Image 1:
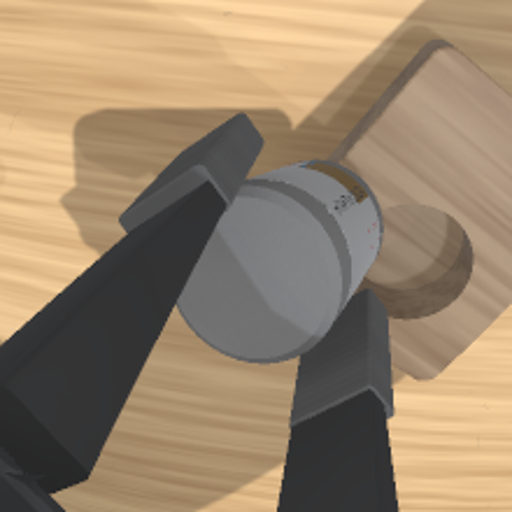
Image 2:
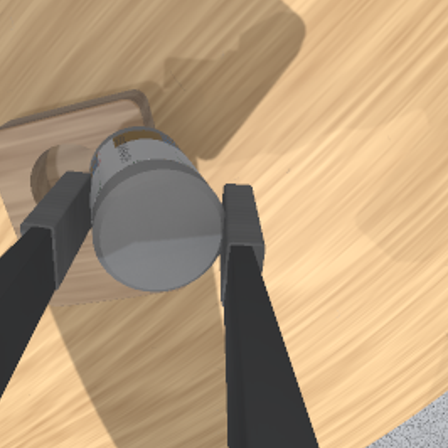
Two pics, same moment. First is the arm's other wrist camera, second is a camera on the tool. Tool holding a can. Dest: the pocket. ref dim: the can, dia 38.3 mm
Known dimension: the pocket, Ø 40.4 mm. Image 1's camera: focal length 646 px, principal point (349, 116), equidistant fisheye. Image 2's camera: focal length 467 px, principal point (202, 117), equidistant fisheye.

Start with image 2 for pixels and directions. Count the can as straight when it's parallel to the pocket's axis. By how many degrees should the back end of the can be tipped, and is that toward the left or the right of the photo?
15°, toward the left.

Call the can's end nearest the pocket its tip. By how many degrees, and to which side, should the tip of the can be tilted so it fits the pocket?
15° to the right

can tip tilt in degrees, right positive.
-15

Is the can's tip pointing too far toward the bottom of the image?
Yes

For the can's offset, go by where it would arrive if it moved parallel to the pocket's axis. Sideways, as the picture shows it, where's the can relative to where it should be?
Too far right

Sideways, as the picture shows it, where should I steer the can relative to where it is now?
Further left

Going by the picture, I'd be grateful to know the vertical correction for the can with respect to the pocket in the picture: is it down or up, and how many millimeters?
Down, 11.5 mm

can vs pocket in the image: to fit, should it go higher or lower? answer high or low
low

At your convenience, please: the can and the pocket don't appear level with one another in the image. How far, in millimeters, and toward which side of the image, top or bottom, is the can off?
Toward the top, 11.5 mm
